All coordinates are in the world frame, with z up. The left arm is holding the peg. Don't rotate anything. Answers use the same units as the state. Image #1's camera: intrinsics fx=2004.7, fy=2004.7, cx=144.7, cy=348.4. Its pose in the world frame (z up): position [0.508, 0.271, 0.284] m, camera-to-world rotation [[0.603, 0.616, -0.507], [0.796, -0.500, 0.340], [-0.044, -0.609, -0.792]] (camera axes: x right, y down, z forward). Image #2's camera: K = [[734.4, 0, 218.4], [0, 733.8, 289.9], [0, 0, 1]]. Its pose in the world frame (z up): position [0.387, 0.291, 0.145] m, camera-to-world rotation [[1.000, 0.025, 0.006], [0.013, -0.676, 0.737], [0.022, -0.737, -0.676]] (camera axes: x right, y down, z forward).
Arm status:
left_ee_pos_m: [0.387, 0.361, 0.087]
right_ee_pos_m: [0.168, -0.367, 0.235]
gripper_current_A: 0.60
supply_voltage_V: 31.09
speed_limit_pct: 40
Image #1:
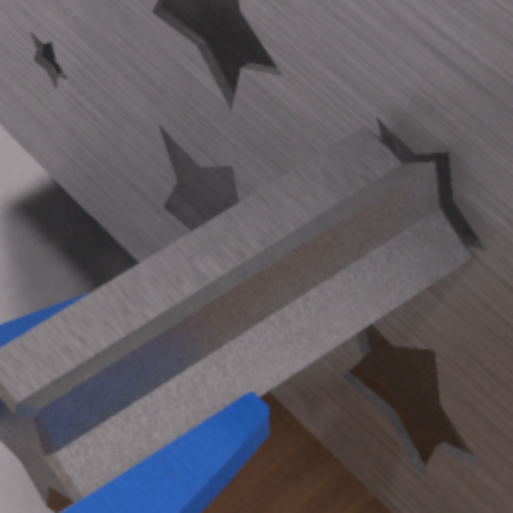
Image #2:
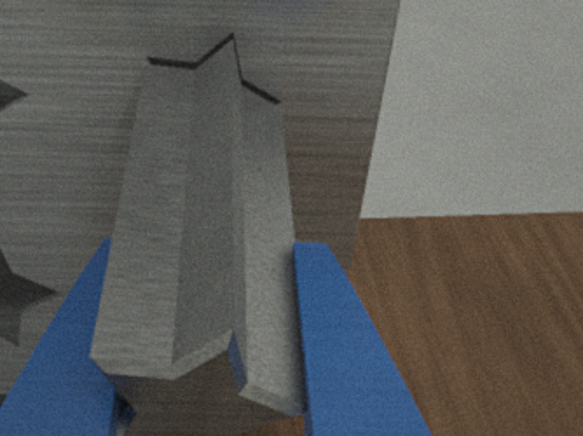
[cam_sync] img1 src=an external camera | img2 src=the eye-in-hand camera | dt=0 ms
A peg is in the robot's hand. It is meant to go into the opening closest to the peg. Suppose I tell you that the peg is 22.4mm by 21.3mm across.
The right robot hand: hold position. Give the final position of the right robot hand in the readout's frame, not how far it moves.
[0.168, -0.367, 0.235]
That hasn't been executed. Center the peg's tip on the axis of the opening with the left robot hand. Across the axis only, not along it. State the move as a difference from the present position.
[0.000, 0.000, 0.000]
